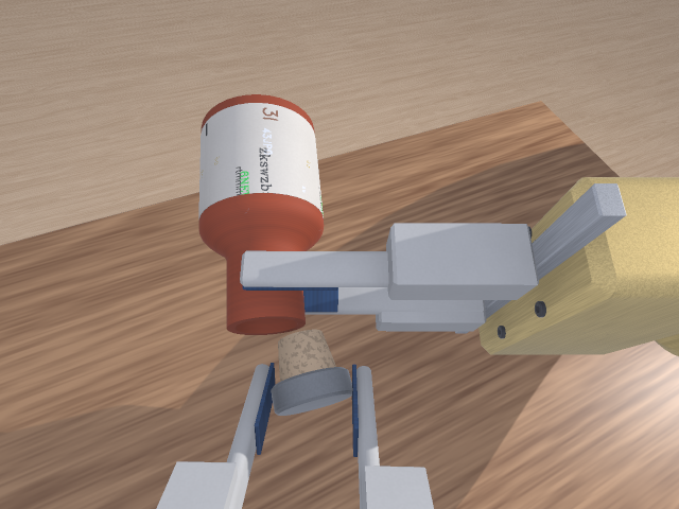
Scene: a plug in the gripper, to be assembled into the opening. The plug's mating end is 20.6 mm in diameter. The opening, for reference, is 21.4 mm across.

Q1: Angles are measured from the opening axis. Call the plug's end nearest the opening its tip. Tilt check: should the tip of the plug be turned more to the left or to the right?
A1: right

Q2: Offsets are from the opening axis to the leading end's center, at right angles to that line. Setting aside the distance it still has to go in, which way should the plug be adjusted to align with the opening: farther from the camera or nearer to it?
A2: Nearer

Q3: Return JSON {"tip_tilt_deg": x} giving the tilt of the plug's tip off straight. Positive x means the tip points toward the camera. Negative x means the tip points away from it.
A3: {"tip_tilt_deg": -4}

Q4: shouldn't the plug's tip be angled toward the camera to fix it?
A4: yes

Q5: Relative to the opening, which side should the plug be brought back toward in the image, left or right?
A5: Left

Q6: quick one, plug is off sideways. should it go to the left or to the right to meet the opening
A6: to the left
